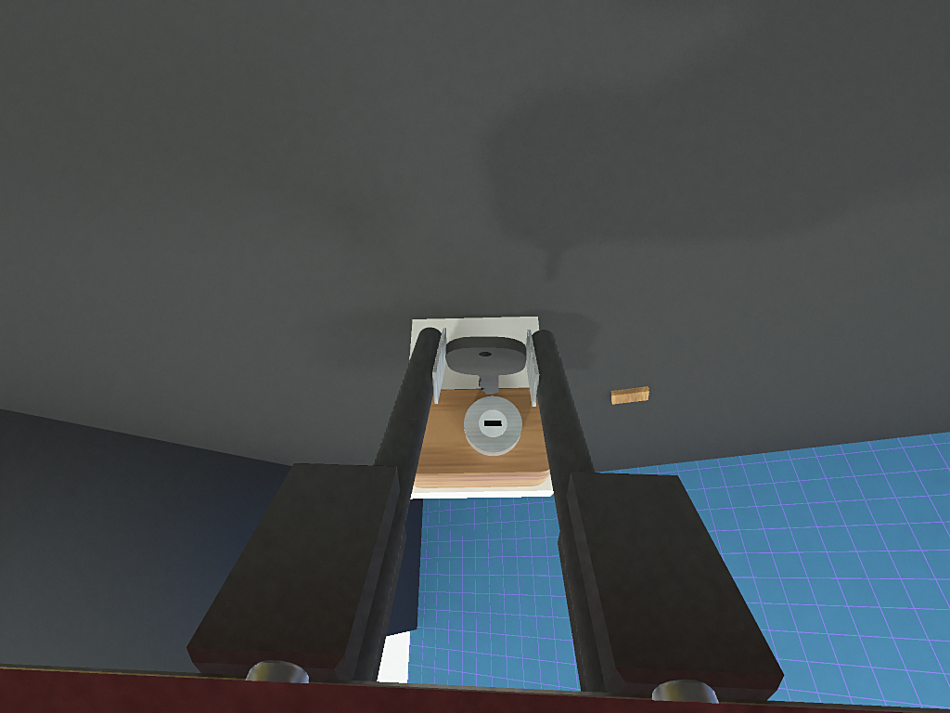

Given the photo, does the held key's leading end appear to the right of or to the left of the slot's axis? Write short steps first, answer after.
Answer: Tip at x=488, y=391, slot at x=492, y=423
Gap along the axis ≈ 34.9 mm
Pushed straight in, it lands at x=488, y=417
Its miss has a component of 4.8 px left
Scale that way ≈ 1.97 px/mm
Offset = 4.8 / 1.97 = 2.4 mm
Final answer: Left
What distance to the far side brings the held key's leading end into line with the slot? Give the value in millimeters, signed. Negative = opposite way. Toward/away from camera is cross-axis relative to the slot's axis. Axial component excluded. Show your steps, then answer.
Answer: Tip at x=488, y=391, slot at x=492, y=423
Gap along the axis ≈ 34.9 mm
Pushed straight in, it lands at x=488, y=417
Its miss has a component of 5.8 px to the far side
Scale that way ≈ 1.9 px/mm
Offset = 5.8 / 1.9 = 3.1 mm
Final answer: -3.1
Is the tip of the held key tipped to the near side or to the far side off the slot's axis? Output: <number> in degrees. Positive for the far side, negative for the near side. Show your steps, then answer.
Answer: If it were straight, the held key would be seen about 22° from end-on
It's seen about 16° from end-on
Its rear end leans 22 - 16 = 6° to the near side, so its tip points to the far side
Final answer: 6
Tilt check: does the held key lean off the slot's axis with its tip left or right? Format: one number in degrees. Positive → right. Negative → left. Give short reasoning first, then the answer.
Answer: Tip at x=488, y=391
50 mm back along its center line: x=485, y=346
If it were straight, that would be at x=489, y=330
The difference has a component of 4.0 px left
At about 3.21 px/mm, that's 4.0 / 3.21 = 1.2 mm
Its rear end leans asin(1.2 / 50) = 1° that way, so its tip points right
Final answer: 1
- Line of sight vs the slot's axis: 18°
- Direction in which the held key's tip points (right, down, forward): [0.06, 0.36, 0.93]
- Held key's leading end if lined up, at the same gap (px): x=494, y=397
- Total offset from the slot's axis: 3.9 mm
